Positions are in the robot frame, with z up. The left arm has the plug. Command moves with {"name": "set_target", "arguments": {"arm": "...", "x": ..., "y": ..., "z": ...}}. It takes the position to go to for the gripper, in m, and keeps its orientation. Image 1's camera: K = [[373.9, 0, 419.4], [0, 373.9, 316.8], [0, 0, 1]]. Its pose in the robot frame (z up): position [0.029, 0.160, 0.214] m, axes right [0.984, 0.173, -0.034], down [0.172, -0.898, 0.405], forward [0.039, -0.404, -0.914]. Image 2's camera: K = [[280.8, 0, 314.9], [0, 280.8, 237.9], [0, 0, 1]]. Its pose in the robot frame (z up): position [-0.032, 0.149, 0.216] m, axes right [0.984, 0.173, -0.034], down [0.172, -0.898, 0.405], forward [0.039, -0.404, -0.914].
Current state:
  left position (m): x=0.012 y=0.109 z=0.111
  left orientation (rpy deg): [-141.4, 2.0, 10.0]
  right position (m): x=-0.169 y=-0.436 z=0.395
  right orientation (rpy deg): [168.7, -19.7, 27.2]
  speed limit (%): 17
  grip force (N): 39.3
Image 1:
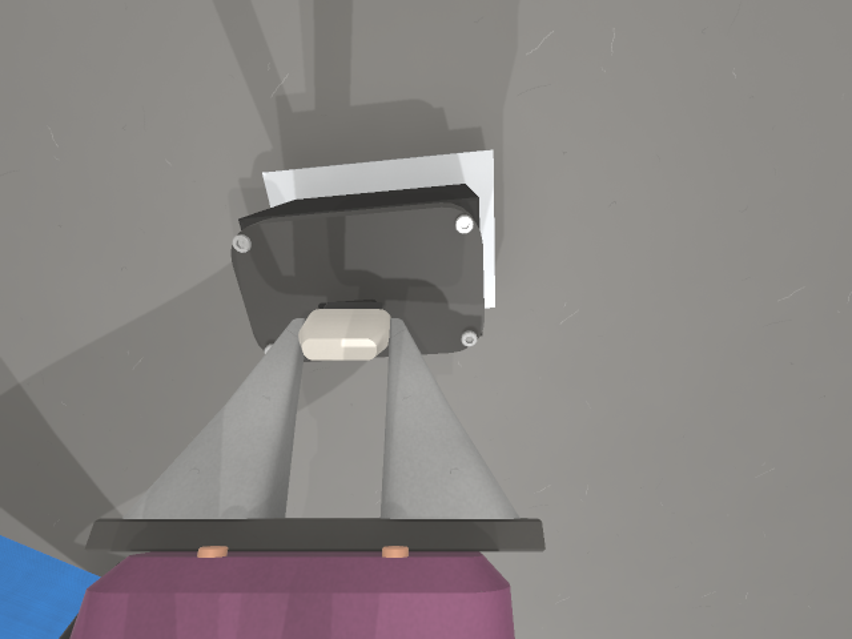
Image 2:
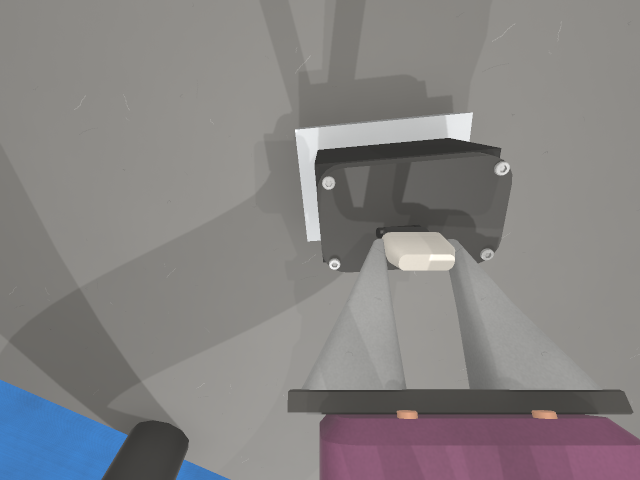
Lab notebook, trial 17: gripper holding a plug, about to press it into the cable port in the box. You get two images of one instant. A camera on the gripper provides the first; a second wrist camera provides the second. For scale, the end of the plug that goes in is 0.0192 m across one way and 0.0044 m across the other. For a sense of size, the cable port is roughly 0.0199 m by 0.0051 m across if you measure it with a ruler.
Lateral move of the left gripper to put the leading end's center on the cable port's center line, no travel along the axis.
{"name": "set_target", "arguments": {"arm": "left", "x": 0.009, "y": 0.108, "z": 0.111}}
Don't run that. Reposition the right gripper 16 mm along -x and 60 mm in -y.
{"name": "set_target", "arguments": {"arm": "right", "x": -0.185, "y": -0.496, "z": 0.395}}
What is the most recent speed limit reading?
17%
